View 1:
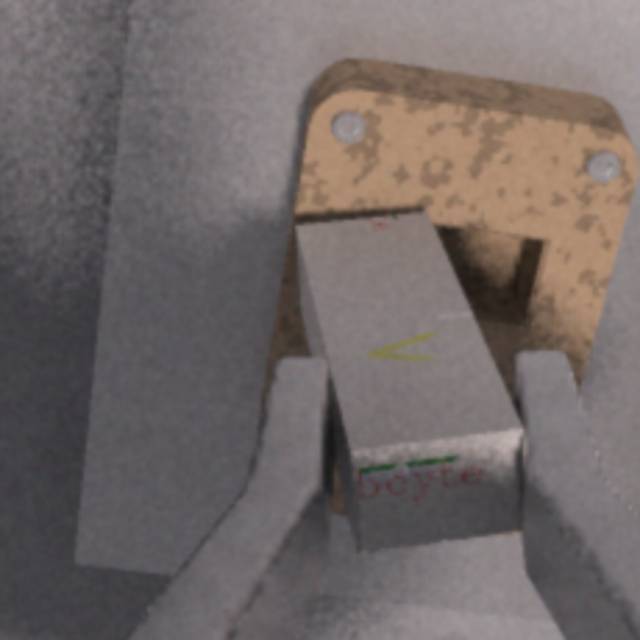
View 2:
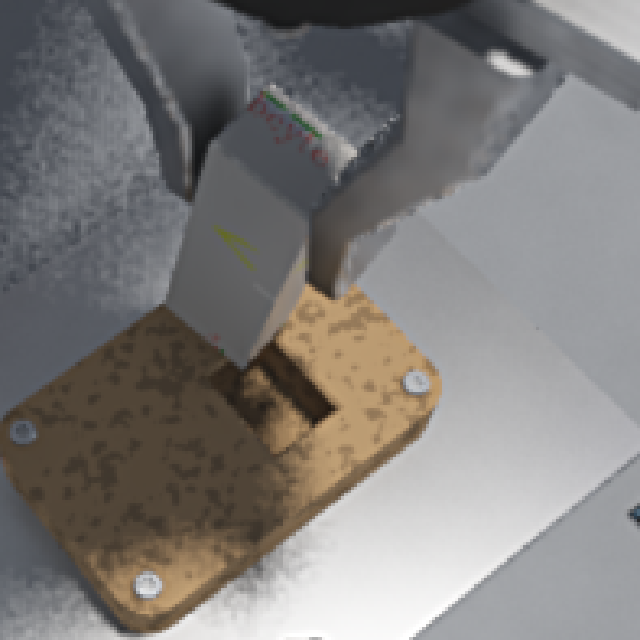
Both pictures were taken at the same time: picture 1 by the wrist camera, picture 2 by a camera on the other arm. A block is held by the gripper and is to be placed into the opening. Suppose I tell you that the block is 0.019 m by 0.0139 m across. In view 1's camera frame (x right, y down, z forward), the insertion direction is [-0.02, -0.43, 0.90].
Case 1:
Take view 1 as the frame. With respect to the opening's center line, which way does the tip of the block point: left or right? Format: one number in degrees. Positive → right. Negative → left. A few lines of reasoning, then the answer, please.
Tip at [363, 259]
50 mm back along its center line: [428, 459]
If it were straight, that would be at [364, 467]
The difference has a component of 64.2 px right
At about 8.79 px/mm, that's 64.2 / 8.79 = 7.3 mm
Its rear end leans asin(7.3 / 50) = 8° that way, so its tip points left
=> -8

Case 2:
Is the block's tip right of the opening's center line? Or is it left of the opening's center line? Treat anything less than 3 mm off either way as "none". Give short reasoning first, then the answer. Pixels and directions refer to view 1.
Tip at [363, 259], opening at [469, 277]
Gap along the axis ≈ 3.9 mm
Pushed straight in, it lands at [363, 247]
Its miss has a component of 103.4 px left
Scale that way ≈ 6.76 px/mm
Offset = 103.4 / 6.76 = 15.3 mm
=> left

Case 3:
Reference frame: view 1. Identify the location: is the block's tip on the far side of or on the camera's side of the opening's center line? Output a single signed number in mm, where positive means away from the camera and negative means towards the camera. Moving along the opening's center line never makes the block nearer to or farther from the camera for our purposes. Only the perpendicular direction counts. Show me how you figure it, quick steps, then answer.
View 1: tip at [363, 259], opening at [469, 277]
View 2: tip at [226, 312], opening at [271, 391]
Let g be the gap along the axis, d the offset away from view 1's camera, and s the offset to the right in view 1
s ≈ -15.3 mm
In view 1 it looks -4.6 mm out along the axis: 0.49 g + 0.87 d + 0.06 s = -4.6
In view 2 it looks 12.9 mm out along the axis: 0.44 g - 0.81 d - 0.4 s = 12.9
Solving: g = 3.7 mm, d = -6.3 mm
=> -6.3

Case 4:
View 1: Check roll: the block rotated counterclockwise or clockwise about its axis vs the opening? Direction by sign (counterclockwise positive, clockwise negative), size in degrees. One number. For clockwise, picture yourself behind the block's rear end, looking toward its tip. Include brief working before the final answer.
Across its tip, its midline runs from [302, 266] to [423, 253]
Matched to the opening, that would run from [302, 255] to [423, 264]
So it's rolled about 12° counterclockwise
=> +12
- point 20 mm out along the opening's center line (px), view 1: [479, 347]
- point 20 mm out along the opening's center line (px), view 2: [281, 340]
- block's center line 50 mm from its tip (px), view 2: [281, 174]
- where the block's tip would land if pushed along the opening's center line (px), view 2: [225, 322]

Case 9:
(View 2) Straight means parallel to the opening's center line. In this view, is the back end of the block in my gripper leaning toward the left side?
No

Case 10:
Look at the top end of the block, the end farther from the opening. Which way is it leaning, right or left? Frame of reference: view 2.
Right

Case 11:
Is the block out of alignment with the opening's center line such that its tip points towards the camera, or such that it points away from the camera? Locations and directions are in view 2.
away

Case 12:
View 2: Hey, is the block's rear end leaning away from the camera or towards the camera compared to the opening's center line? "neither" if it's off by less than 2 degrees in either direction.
towards
